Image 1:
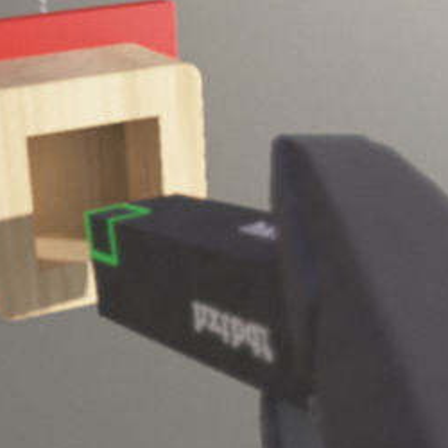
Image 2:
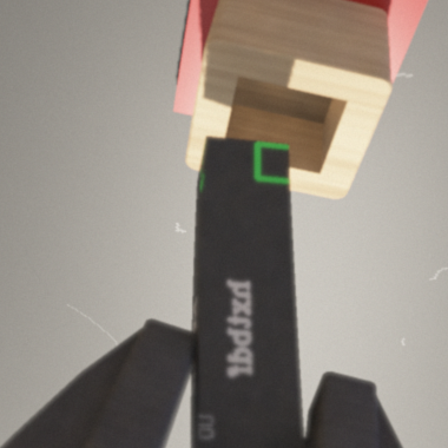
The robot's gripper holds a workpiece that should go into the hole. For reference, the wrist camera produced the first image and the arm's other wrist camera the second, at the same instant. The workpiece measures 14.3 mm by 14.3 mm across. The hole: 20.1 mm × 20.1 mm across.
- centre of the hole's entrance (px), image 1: (99, 193)
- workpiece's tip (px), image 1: (136, 252)
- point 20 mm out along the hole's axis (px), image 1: (154, 235)
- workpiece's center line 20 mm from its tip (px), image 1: (214, 278)
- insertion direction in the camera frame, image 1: [-0.41, -0.30, 0.86]
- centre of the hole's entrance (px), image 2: (281, 128)
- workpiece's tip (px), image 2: (240, 162)
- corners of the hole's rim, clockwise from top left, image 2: (238, 76), (348, 100), (320, 174), (221, 153)
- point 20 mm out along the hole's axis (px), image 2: (271, 210)
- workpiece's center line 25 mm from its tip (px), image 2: (241, 291)
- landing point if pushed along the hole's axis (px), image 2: (247, 127)
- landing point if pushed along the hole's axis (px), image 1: (112, 232)
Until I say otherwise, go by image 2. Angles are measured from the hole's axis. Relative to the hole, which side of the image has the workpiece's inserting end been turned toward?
Left
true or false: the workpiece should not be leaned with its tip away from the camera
false
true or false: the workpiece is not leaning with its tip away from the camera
true
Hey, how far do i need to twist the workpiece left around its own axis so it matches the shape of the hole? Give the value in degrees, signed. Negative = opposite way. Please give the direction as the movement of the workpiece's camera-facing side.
0
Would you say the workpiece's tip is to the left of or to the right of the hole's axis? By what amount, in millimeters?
left, 6.4 mm
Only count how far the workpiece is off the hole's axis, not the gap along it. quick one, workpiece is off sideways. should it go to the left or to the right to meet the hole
to the right
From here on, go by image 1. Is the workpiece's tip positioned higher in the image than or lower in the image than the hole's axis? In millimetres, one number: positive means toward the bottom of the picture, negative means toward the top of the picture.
6.2
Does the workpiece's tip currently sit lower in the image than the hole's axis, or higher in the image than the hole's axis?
lower
